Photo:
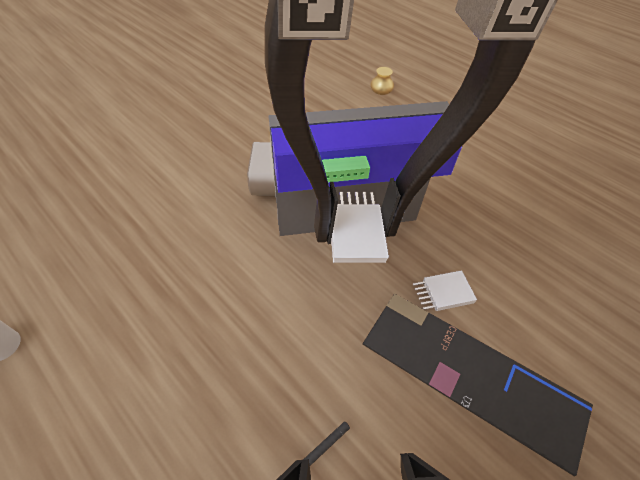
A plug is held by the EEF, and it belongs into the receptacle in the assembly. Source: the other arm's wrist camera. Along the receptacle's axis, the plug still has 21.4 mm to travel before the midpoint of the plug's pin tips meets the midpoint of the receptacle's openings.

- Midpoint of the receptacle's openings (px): [345, 175]
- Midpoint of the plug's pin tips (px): [352, 192]
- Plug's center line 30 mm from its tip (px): [359, 250]
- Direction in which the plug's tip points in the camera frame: [-0.05, -0.85, 0.52]
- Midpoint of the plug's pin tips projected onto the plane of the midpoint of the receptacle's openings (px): [342, 160]
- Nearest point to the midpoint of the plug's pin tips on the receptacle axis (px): [354, 207]
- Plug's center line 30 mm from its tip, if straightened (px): [368, 246]

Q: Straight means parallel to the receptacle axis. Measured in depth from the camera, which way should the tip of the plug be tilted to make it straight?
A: Away from the camera

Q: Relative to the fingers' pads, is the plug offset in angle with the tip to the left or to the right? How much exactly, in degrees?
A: Right, 6 degrees

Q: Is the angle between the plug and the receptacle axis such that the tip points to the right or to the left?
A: Right

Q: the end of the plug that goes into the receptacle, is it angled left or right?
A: right

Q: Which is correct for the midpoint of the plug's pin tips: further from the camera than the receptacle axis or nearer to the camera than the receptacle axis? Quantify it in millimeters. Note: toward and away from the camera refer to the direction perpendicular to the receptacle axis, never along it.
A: Nearer, 10.2 mm

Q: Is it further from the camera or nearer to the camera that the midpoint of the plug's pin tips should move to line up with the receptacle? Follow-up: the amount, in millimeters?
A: Further, 10.2 mm
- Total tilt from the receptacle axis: 8 degrees
